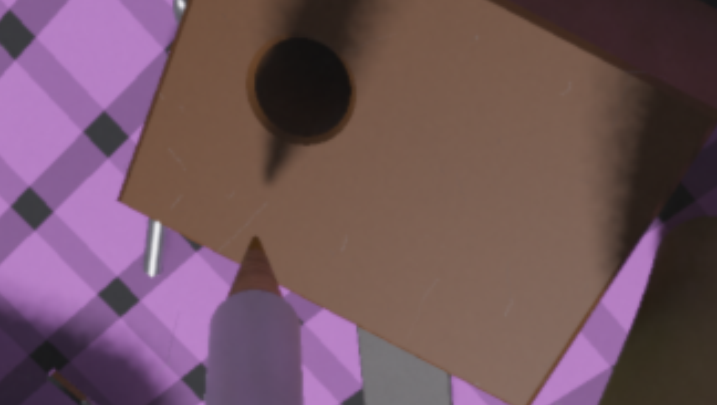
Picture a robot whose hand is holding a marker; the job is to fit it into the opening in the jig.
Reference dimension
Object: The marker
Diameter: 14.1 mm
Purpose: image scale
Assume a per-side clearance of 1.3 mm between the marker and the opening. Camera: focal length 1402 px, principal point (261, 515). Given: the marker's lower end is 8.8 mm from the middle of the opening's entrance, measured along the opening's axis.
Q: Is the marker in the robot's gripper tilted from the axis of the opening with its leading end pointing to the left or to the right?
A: left

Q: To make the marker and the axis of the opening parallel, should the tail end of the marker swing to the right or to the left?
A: left

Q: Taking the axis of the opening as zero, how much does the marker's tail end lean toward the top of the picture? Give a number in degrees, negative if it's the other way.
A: -1

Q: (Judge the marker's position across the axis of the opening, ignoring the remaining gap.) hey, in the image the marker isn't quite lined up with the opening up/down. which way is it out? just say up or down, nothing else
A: down
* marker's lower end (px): (255, 239)
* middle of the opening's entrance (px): (300, 90)
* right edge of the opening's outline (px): (349, 95)
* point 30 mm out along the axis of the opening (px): (246, 160)
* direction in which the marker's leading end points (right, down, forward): [0.00, -0.62, 0.79]
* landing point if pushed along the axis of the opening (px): (270, 218)
